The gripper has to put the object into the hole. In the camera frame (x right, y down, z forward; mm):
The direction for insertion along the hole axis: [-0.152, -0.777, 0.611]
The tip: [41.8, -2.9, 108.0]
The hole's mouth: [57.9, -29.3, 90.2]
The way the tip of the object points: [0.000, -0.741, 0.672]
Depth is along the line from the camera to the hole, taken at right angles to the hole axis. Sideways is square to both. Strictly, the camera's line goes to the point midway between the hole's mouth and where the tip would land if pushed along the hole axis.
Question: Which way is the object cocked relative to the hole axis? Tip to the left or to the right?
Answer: right

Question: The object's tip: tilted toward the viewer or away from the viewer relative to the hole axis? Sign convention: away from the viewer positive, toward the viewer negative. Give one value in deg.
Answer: +9

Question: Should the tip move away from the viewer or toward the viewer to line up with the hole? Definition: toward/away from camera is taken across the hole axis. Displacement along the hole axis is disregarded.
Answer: toward

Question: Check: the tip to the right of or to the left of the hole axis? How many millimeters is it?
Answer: left, 33.2 mm
